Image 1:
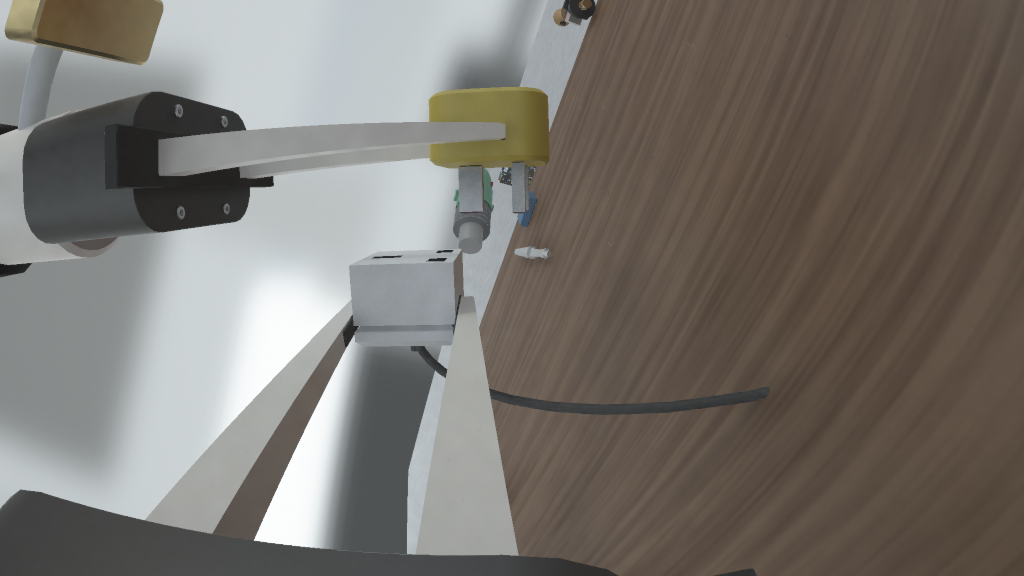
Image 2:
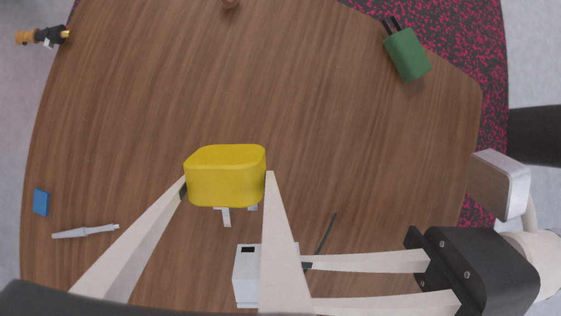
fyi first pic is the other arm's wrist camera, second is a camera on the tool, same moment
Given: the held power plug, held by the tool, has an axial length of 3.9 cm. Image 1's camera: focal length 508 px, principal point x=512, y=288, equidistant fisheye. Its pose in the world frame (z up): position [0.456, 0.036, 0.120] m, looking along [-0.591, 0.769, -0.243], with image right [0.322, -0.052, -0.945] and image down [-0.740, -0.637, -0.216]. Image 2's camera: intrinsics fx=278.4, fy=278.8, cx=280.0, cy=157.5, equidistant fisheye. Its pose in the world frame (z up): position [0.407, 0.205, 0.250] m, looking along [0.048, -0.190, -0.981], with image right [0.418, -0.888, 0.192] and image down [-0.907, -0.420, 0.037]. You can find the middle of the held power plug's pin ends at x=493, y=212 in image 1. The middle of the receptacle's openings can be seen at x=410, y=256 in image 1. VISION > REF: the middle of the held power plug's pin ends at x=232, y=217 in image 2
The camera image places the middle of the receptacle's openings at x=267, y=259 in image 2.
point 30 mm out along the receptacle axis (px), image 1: x=407, y=158
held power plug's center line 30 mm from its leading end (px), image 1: x=491, y=125
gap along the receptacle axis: 11.9 mm
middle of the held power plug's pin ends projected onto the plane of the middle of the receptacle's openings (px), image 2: x=234, y=233
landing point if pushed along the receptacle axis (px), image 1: x=494, y=247
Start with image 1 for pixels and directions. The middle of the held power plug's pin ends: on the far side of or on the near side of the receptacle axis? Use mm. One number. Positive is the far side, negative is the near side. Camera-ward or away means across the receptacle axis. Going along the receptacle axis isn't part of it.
18.0
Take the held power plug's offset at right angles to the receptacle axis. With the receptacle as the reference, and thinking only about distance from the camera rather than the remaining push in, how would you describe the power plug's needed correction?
Closer to the camera
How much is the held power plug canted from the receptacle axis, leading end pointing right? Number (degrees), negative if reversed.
0
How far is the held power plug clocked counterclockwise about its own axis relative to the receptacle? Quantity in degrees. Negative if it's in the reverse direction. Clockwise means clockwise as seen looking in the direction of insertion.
-6
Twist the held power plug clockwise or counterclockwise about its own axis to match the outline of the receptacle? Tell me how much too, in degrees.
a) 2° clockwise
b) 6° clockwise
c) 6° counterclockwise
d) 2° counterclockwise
c
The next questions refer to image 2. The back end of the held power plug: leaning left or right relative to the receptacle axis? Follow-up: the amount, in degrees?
0°
